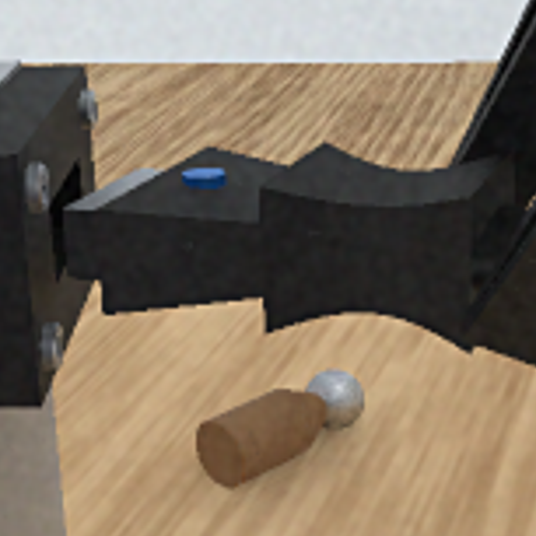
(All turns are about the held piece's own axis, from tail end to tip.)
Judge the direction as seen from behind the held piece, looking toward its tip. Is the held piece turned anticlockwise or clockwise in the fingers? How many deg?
clockwise, 18 degrees
